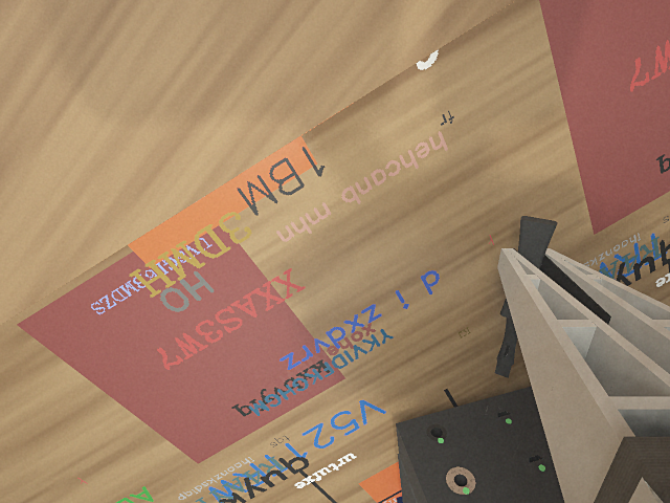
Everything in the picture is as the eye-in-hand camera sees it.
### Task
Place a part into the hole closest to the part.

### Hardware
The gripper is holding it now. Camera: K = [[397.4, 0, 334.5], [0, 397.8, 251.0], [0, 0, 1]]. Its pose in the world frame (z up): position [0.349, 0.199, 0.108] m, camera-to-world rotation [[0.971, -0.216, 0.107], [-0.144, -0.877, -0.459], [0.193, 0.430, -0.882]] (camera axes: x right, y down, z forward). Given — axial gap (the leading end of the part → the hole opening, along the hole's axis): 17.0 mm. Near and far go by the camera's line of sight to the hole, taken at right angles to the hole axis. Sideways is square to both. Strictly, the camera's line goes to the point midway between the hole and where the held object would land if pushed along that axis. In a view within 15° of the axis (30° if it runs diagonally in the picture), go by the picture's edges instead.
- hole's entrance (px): (502,413)
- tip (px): (501,374)
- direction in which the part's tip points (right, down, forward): [0.00, 0.90, 0.44]
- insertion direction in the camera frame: [0.14, 0.88, 0.46]
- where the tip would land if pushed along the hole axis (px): (499,406)
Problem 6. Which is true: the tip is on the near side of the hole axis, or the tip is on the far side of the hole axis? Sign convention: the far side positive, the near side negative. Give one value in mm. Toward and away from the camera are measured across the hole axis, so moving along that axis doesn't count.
3
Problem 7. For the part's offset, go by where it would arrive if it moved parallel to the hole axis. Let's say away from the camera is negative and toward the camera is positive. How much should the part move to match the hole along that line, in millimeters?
+3 mm
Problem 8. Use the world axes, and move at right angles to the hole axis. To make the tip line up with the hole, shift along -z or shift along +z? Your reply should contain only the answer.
+z
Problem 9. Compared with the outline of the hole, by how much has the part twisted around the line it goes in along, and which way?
Clockwise, 42.9°.
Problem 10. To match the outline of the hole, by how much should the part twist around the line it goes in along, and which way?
Anticlockwise, 42.9°.
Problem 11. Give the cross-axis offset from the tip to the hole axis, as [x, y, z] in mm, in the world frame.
[-0.6, 0.0, 3.2]
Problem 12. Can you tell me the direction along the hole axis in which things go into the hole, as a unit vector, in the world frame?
[0.00, -1.00, 0.00]
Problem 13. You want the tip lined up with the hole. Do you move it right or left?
right
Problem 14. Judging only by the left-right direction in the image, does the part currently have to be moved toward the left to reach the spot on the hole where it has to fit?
No
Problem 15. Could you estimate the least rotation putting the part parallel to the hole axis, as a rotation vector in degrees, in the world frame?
[0, 0, 8]
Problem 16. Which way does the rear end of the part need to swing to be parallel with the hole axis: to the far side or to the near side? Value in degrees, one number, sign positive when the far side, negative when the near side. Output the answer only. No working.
-4.8
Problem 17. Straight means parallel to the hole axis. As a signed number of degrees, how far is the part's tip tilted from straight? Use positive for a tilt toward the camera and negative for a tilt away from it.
+4.8°
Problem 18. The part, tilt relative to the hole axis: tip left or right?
left
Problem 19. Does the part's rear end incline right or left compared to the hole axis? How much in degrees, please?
7.0 degrees right
